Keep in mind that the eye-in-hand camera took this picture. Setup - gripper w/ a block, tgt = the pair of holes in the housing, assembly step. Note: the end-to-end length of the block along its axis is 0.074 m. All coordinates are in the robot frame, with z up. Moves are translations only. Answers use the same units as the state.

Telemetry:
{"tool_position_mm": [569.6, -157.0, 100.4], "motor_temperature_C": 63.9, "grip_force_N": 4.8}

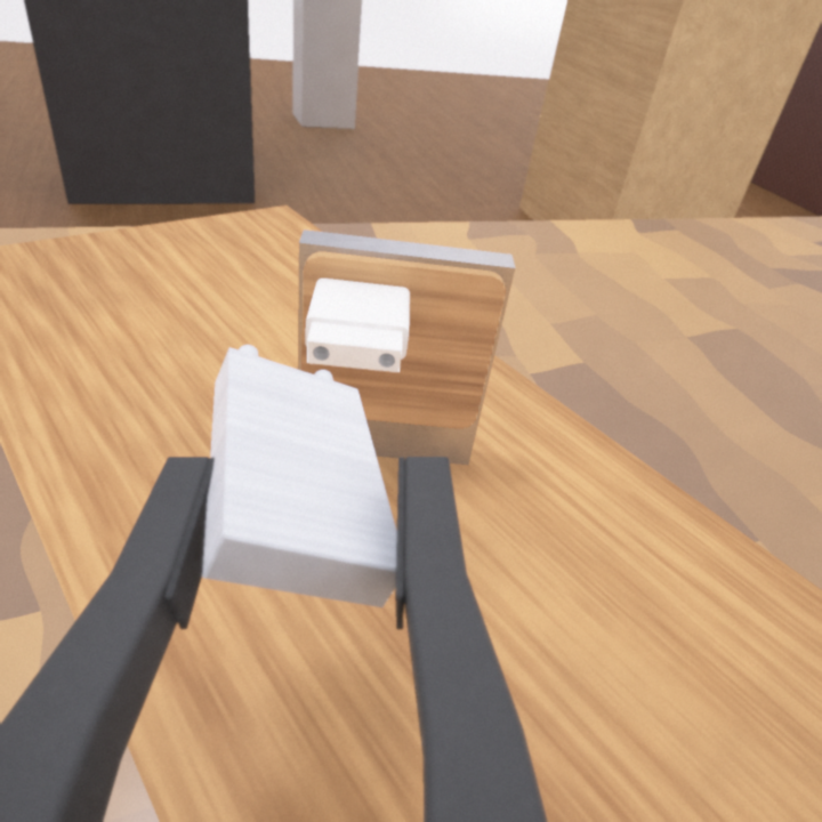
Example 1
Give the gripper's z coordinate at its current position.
100.4 mm
